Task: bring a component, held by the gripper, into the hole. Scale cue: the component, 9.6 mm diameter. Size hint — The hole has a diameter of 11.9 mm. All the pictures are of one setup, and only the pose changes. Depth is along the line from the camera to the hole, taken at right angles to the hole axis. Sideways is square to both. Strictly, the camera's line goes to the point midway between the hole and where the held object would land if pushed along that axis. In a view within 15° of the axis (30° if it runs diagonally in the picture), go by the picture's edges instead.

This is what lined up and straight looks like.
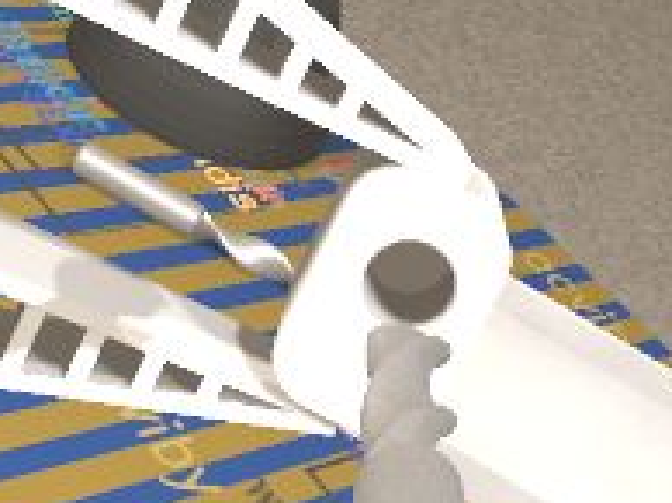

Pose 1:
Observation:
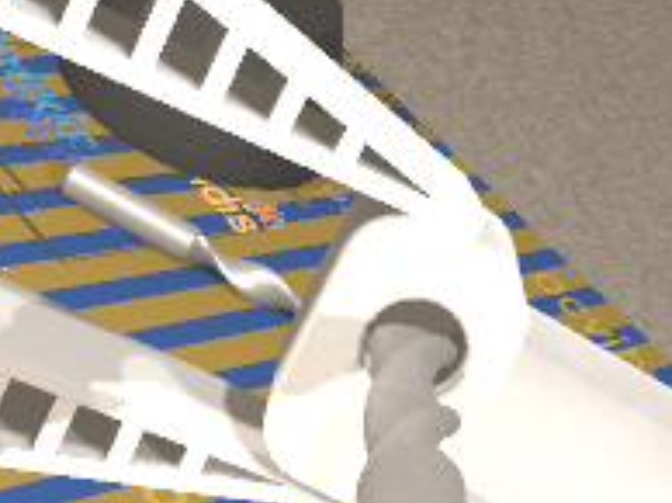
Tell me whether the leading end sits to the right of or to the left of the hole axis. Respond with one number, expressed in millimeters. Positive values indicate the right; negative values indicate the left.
-0.1
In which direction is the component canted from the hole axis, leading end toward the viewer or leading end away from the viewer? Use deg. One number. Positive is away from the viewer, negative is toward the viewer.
0
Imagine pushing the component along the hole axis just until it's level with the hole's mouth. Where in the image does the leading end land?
(413,344)

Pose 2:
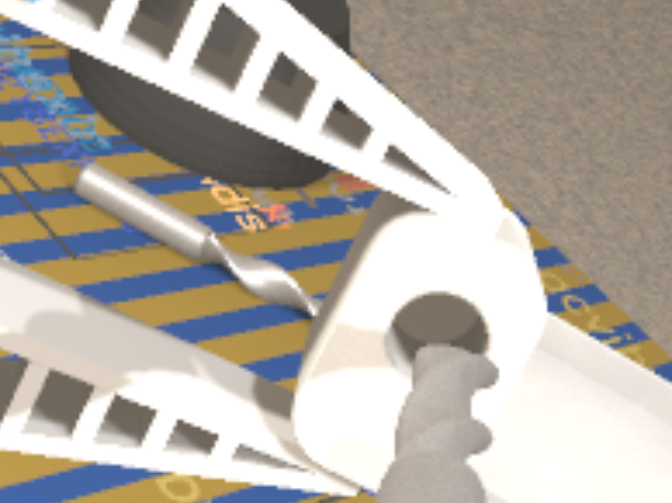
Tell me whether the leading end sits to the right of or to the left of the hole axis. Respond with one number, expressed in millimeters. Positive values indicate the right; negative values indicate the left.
2.0
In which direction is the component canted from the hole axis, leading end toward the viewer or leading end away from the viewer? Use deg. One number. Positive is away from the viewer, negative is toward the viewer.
2
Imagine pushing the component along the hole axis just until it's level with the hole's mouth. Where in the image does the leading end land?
(454,342)

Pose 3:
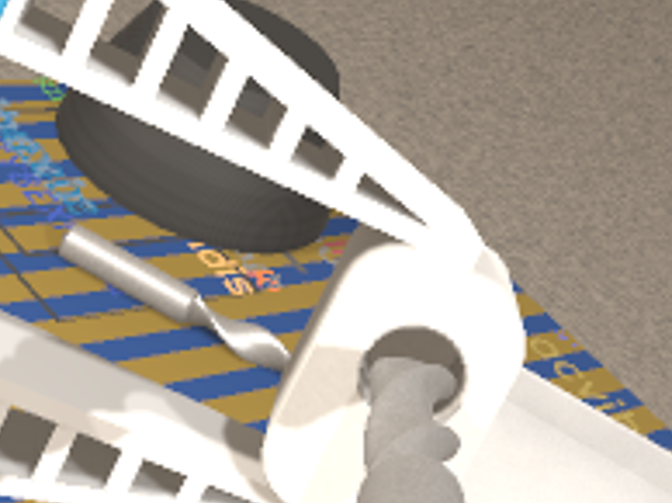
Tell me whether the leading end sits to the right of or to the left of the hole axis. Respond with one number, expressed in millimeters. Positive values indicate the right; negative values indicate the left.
0.0
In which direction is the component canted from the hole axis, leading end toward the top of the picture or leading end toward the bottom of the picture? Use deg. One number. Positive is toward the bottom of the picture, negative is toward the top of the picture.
1
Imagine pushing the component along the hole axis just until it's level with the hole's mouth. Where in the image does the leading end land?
(412,376)

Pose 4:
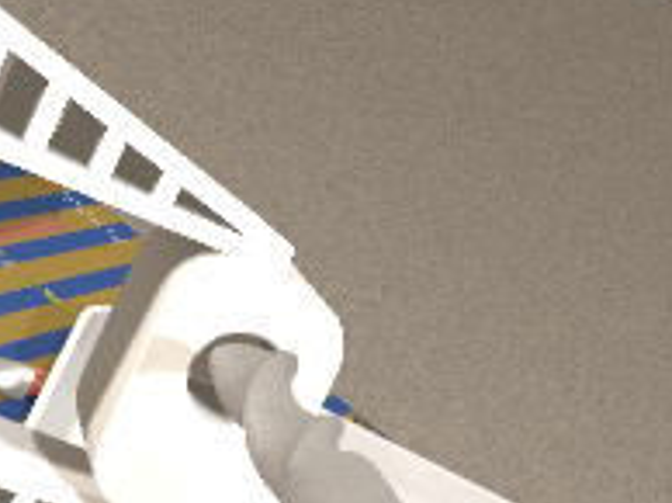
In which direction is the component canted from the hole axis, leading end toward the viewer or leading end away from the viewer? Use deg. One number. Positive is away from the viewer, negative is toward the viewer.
0
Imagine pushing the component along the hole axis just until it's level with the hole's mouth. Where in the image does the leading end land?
(237,342)
